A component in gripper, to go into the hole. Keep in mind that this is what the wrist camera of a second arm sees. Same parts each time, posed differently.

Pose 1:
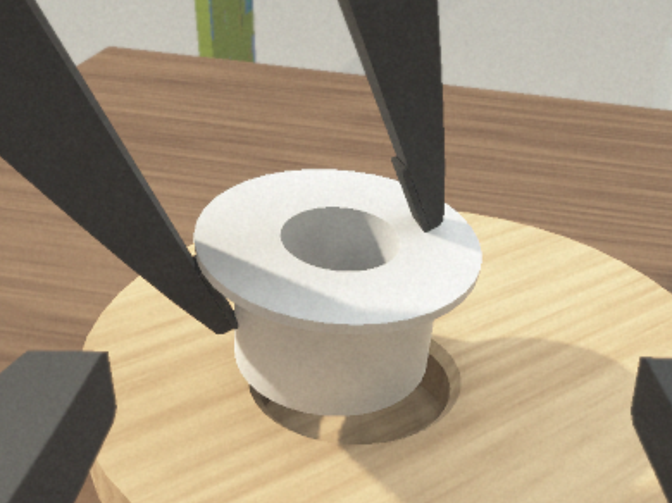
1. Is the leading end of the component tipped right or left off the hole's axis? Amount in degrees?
3.3 degrees left
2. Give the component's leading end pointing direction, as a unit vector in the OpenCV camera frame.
[-0.13, 0.76, 0.64]

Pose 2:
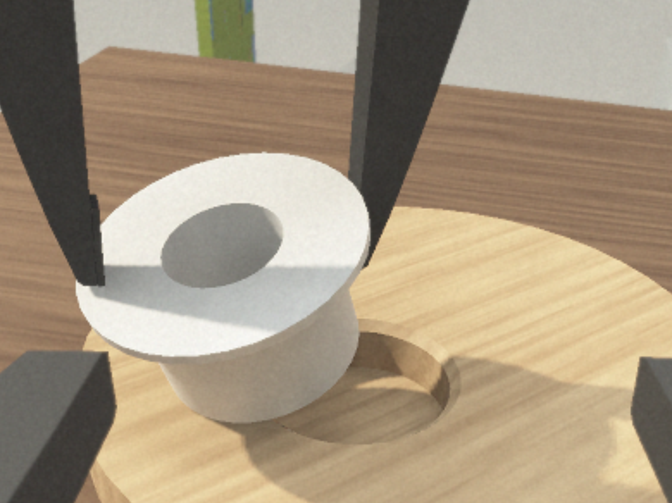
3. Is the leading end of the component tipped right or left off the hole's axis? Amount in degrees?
12.7 degrees right
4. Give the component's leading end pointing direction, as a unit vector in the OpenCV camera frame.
[0.13, 0.64, 0.76]

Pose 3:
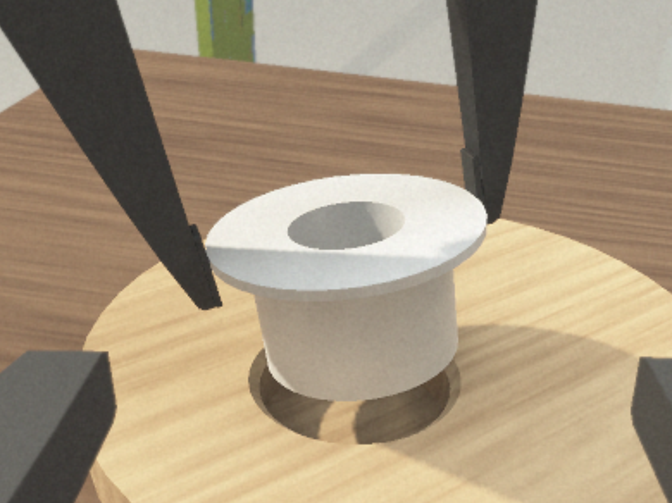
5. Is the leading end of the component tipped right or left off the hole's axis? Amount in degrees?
8.0 degrees right
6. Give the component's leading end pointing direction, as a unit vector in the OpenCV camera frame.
[0.08, 0.84, 0.54]

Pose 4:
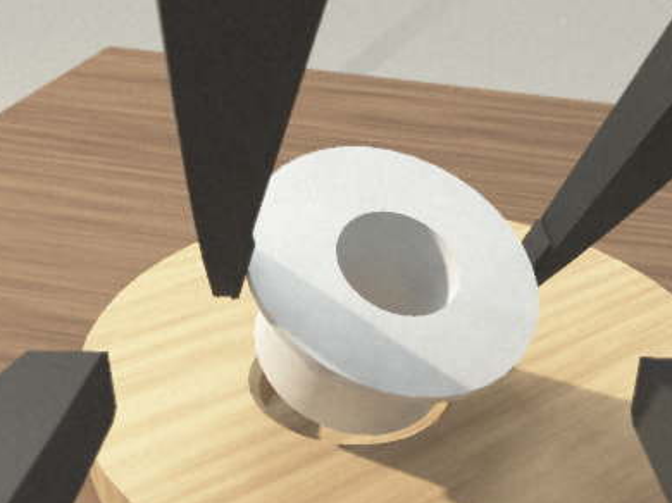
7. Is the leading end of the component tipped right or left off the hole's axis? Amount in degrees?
15.7 degrees left
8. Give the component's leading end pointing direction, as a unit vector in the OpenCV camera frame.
[-0.34, 0.51, 0.79]

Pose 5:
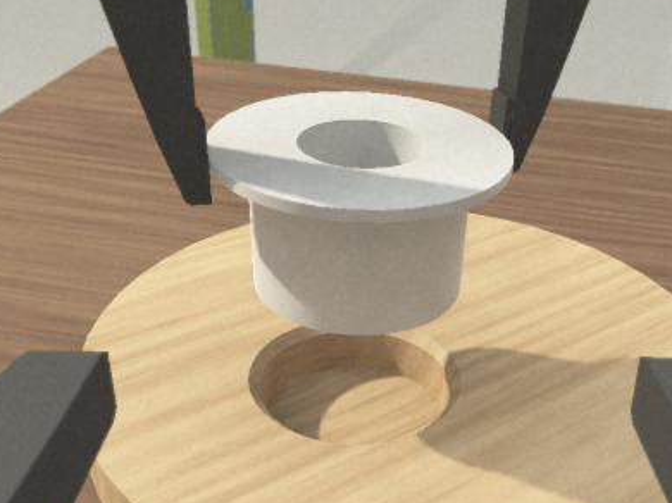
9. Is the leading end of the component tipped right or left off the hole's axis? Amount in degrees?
0.0 degrees
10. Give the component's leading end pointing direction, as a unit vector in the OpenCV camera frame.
[-0.06, 0.81, 0.58]

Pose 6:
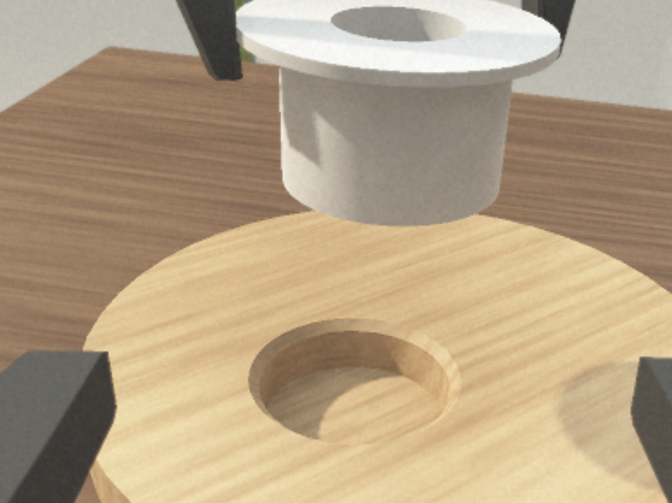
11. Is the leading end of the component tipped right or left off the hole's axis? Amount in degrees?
0.0 degrees
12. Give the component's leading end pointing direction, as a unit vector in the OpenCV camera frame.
[-0.06, 0.82, 0.57]
